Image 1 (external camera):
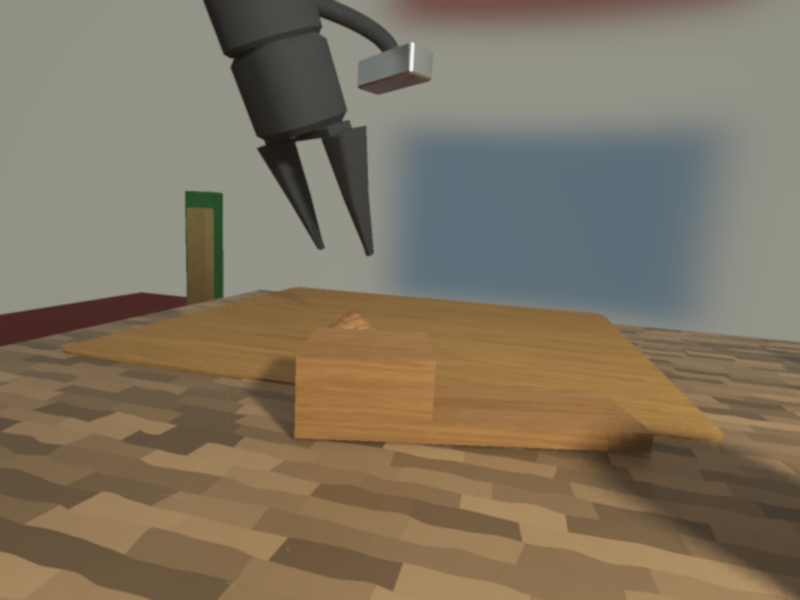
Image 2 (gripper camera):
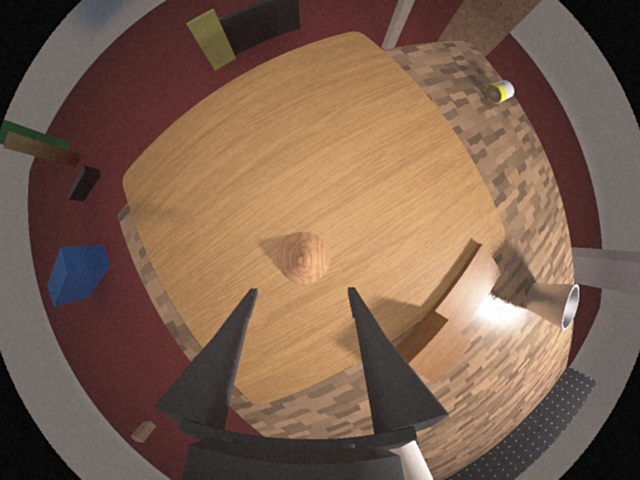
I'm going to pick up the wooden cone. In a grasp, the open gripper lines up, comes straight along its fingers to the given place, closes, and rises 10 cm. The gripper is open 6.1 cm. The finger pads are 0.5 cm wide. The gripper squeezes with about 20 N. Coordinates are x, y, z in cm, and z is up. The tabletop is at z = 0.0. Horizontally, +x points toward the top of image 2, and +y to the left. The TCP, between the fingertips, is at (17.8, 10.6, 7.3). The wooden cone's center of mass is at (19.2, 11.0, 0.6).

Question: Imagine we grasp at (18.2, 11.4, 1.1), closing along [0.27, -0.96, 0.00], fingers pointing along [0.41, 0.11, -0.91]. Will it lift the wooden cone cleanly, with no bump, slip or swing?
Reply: No.
